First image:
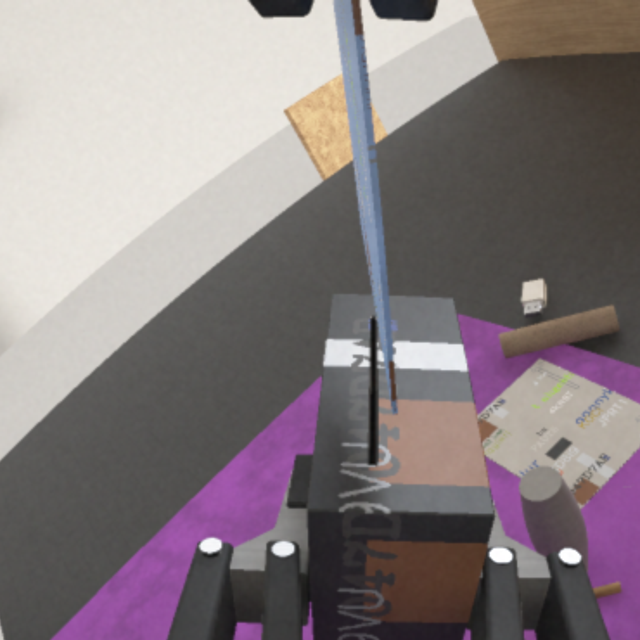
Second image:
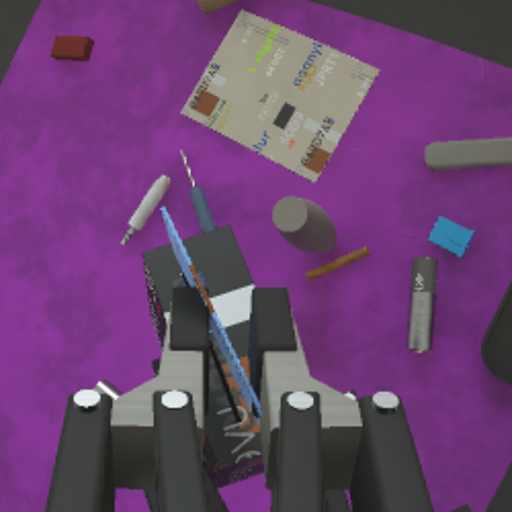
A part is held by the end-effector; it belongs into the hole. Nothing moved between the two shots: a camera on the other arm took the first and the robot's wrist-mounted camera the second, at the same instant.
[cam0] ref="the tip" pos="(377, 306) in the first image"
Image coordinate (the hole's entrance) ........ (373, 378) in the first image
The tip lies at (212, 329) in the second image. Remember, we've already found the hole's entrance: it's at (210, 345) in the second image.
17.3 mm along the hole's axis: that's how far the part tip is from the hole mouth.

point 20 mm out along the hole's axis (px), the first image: (377, 294)
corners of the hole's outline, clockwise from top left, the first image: (371, 318), (376, 318), (376, 460), (369, 459)
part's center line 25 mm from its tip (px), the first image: (366, 203)
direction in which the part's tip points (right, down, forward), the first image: [0.11, 0.52, 0.85]
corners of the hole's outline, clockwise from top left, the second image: (183, 275), (186, 274), (240, 418), (236, 420)
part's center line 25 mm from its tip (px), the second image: (214, 329)
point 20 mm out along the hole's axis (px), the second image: (212, 327)
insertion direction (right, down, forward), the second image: [0.00, 0.34, 0.94]
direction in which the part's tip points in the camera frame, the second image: [0.01, 0.04, 1.00]
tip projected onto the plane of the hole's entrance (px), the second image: (211, 345)
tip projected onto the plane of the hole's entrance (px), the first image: (374, 378)

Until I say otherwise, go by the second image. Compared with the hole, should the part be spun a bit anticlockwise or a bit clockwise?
clockwise

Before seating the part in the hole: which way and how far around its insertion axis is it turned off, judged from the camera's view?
counterclockwise 6.4°

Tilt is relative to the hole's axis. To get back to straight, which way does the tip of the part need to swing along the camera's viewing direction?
Toward the camera

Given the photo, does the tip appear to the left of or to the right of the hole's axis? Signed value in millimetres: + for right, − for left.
0

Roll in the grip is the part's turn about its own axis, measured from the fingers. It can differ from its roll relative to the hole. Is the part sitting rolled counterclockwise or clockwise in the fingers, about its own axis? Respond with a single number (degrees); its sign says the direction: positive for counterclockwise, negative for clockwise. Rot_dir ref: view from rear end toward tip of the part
+26.2
